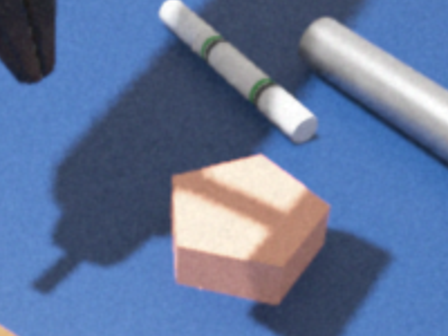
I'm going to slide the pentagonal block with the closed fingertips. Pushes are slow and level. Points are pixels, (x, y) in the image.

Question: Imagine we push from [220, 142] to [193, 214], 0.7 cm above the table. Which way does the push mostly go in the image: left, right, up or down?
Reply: down

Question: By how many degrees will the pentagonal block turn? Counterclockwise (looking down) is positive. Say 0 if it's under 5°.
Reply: 26
